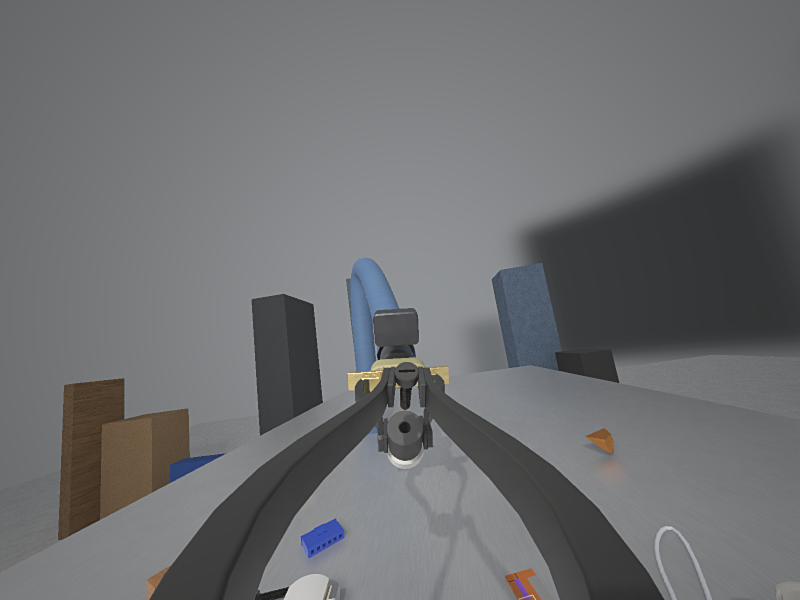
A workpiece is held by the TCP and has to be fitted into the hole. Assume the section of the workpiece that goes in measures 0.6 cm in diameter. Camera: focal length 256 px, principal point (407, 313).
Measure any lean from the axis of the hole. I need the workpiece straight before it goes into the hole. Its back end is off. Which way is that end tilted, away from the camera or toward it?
Toward the camera.

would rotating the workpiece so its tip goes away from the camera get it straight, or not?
no

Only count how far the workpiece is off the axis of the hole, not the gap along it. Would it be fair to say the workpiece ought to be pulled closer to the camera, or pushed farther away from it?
pulled

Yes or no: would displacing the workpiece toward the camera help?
Yes

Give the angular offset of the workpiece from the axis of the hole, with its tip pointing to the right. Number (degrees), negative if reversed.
-2
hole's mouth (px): (405, 426)
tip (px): (405, 405)
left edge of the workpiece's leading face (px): (399, 405)
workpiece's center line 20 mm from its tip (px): (406, 385)
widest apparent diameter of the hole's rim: 12 px
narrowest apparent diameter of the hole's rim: 11 px
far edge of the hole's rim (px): (404, 421)
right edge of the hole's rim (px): (410, 426)
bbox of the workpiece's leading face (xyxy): [399, 400, 410, 410]
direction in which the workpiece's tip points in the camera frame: [-0.04, 0.73, 0.68]
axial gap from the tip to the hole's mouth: 17.9 mm
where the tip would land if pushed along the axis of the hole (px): (405, 421)
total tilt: 5°
